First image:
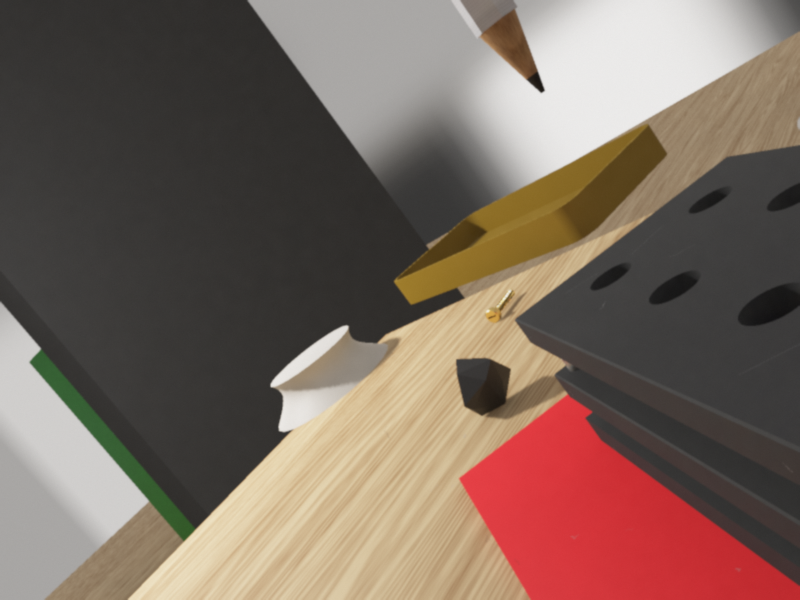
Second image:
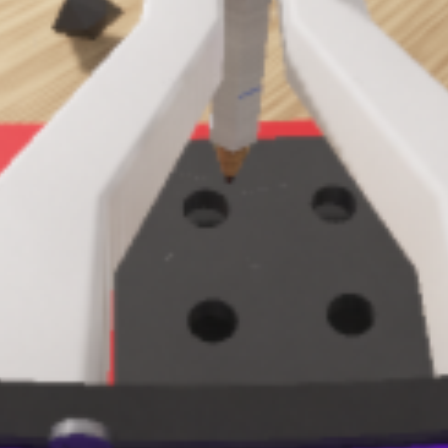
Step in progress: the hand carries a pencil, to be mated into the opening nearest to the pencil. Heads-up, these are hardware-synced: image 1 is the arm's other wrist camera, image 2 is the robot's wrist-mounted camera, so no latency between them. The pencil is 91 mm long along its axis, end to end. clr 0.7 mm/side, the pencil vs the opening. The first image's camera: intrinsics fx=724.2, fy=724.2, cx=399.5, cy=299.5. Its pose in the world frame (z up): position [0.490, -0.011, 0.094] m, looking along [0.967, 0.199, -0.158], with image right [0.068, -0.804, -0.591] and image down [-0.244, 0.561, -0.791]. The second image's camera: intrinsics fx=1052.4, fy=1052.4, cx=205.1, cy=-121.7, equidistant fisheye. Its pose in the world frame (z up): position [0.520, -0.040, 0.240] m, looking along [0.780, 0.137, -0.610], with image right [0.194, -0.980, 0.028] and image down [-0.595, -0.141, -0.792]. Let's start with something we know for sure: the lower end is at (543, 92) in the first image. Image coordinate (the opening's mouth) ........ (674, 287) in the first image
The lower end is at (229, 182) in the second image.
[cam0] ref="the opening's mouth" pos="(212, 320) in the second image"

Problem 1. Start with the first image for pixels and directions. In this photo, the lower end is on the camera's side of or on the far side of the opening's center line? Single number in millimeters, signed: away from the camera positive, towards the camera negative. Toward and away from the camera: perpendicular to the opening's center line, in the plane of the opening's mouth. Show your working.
The first image: lower end at (543, 92), opening at (674, 287)
The second image: lower end at (229, 182), opening at (212, 320)
Let g be the gap along the axis, d the offset away from the first image's camera, and s the offset to the right in the first image
s ≈ -0.1 mm
In the first image it looks 42.4 mm out along the axis: 0.94 g + 0.34 d = 42.4
In the second image it looks 24.9 mm out along the axis: 0.48 g + 0.85 d - 0.21 s = 24.9
Solving: g = 43.4 mm, d = 4.8 mm
So: +4.8
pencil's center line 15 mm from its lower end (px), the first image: (496, 22)
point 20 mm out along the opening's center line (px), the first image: (616, 200)
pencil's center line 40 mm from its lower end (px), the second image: (241, 26)
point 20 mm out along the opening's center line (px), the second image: (216, 272)
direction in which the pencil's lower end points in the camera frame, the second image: [-0.03, 0.79, 0.61]
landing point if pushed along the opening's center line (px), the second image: (219, 301)
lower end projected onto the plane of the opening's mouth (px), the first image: (669, 279)

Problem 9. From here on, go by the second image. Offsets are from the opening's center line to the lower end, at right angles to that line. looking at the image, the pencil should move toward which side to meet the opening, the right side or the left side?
the left side

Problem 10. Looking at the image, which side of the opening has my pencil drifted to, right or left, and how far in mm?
Right, 1.1 mm

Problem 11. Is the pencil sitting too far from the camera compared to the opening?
Yes

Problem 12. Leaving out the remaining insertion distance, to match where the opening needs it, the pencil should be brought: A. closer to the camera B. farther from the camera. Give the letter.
A
